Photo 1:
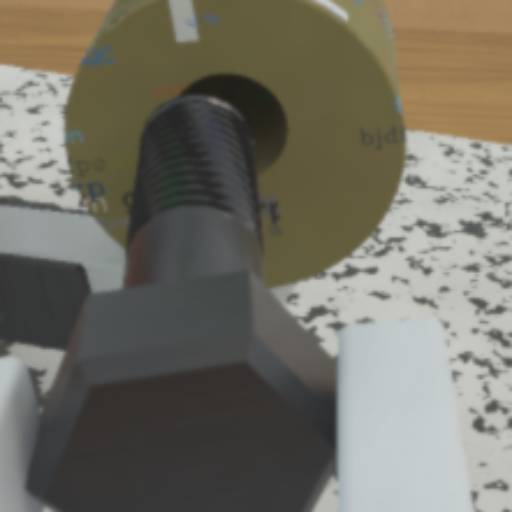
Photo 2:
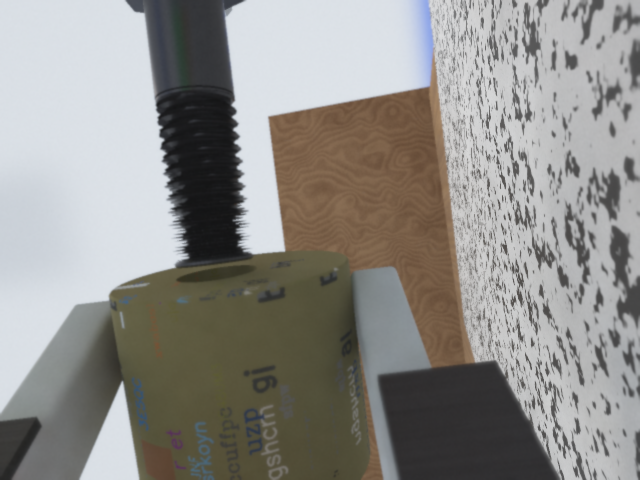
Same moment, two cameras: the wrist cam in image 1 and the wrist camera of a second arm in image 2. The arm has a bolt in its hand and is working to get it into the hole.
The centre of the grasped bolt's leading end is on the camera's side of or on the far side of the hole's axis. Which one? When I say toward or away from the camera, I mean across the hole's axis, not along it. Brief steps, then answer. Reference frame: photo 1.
Photo 1: tip at (197, 145), hole at (228, 128)
Photo 2: tip at (215, 263), hole at (217, 273)
Let g be the gap along the axis, d the offset away from photo 1's camera, and s the offset to the right in photo 1
s ≈ -4.7 mm
In photo 1 it looks 3.9 mm out along the axis: 0.43 g + 0.9 d + 0.03 s = 3.9
In photo 2 it looks 2.5 mm out along the axis: 0.99 g - 0.08 d + 0.13 s = 2.5
Solving: g = 3.4 mm, d = 2.9 mm
=> Far side

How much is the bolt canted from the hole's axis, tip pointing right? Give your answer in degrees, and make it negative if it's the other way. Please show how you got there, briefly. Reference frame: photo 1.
Tip at (197, 145)
50 mm back along its center line: (194, 302)
If it were straight, that would be at (156, 307)
The difference has a component of 35.8 px right
At about 7.56 px/mm, that's 35.8 / 7.56 = 4.7 mm
Its rear end leans asin(4.7 / 50) = 5° that way, so its tip points left
=> -5

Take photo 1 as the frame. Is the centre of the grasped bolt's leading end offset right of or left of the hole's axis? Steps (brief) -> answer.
Tip at (197, 145), hole at (228, 128)
Gap along the axis ≈ 3.4 mm
Pushed straight in, it lands at (199, 136)
Its miss has a component of 26.8 px left
Scale that way ≈ 5.74 px/mm
Offset = 26.8 / 5.74 = 4.7 mm
=> Left

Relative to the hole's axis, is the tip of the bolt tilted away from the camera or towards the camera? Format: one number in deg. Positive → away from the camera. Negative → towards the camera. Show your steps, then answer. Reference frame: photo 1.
Tip at (197, 145)
50 mm back along its center line: (194, 302)
If it were straight, that would be at (156, 307)
The difference has a component of 11.1 px towards the camera
At about 6.18 px/mm, that's 11.1 / 6.18 = 1.8 mm
Its rear end leans asin(1.8 / 50) = 2° that way, so its tip points away from the camera
=> 2
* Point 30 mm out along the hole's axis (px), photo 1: (212, 211)
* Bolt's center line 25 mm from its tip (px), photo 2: (203, 163)
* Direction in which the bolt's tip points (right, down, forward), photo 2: [0.12, 0.99, 0.00]
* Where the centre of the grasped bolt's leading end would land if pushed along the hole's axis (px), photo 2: (217, 276)
